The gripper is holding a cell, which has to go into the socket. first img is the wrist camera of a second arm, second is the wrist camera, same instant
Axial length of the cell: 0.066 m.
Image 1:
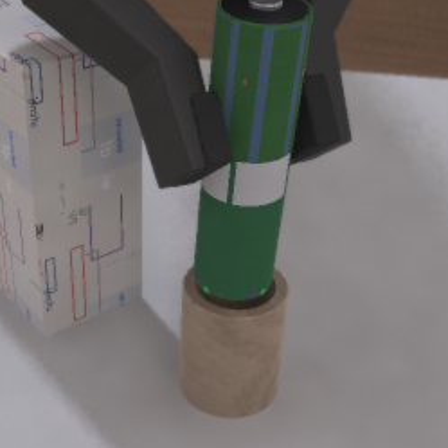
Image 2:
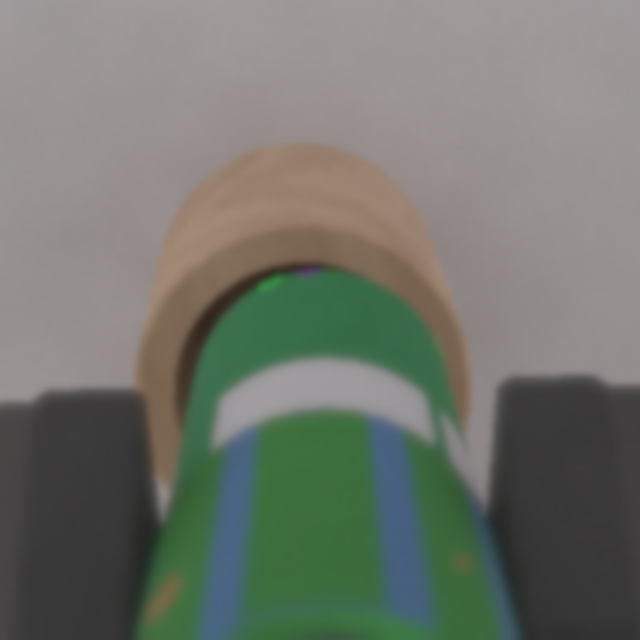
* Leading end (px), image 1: (232, 276)
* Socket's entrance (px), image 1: (235, 284)
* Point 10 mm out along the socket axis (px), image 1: (238, 249)
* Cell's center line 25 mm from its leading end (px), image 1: (243, 185)
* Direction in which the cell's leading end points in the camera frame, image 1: [-0.03, 0.78, 0.62]
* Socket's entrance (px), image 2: (303, 389)
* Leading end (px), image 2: (321, 396)
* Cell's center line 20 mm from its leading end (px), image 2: (323, 483)
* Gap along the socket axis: 3 mm
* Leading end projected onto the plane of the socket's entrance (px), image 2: (320, 383)
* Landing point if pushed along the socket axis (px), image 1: (231, 286)
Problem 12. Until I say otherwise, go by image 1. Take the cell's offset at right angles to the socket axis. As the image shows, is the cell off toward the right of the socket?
No
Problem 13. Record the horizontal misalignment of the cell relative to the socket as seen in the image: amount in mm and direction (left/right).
1 mm left
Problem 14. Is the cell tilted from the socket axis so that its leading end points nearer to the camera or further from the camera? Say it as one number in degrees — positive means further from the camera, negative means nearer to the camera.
+1.5
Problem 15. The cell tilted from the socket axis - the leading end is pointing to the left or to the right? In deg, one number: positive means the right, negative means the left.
-2.1
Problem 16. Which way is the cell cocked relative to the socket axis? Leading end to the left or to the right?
Left
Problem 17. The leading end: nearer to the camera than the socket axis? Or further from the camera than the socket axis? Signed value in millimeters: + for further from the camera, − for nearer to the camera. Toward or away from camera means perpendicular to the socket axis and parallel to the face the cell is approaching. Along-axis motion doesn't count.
-1
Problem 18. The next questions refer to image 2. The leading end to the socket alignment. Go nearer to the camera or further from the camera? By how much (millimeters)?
0 mm
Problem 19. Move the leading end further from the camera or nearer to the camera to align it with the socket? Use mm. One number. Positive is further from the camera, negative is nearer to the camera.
0
